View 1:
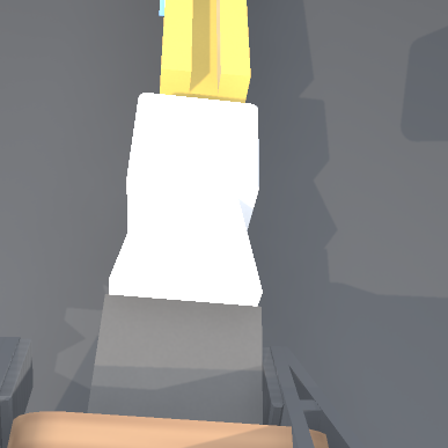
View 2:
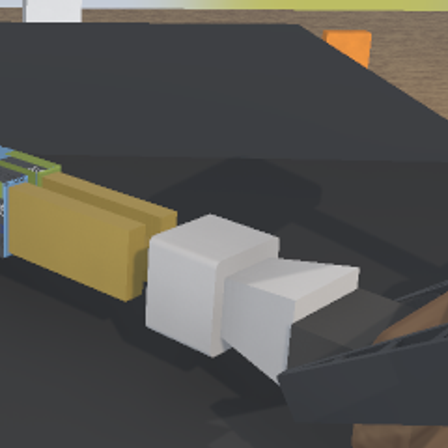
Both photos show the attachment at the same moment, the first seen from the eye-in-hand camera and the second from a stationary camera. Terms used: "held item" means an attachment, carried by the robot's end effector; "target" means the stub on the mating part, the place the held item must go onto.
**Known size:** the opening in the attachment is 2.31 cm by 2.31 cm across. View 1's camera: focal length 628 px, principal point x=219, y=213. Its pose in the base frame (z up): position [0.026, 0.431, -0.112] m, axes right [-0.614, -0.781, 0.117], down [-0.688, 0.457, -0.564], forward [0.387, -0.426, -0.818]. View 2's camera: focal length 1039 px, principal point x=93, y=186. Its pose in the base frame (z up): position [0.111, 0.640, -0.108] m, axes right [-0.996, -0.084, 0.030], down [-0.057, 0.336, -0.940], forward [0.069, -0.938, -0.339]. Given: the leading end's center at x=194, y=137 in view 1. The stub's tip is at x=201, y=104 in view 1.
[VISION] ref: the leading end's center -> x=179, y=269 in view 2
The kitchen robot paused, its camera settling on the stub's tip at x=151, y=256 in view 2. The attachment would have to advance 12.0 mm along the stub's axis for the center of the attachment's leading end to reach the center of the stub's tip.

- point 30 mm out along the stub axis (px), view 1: x=201, y=195
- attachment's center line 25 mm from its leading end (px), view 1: x=188, y=218
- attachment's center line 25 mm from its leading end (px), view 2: x=247, y=297
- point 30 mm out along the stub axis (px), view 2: x=233, y=286
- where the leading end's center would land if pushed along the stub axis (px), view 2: x=147, y=257
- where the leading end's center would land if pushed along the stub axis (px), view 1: x=195, y=103

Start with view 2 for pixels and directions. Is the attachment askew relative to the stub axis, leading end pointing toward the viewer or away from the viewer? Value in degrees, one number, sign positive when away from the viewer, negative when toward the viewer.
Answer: 2

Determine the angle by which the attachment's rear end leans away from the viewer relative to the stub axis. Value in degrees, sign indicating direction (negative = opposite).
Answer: -2

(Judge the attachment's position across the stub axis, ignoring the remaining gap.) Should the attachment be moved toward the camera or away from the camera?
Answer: away from the camera

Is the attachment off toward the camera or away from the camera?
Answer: toward the camera

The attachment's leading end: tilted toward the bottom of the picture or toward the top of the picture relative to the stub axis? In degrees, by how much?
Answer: 1 degree up

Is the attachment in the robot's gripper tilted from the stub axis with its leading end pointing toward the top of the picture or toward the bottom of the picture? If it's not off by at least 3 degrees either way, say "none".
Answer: none

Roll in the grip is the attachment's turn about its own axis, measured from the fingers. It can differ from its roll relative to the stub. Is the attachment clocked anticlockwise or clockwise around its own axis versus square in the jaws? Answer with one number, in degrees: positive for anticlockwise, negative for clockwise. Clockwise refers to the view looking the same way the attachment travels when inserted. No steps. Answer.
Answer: 0
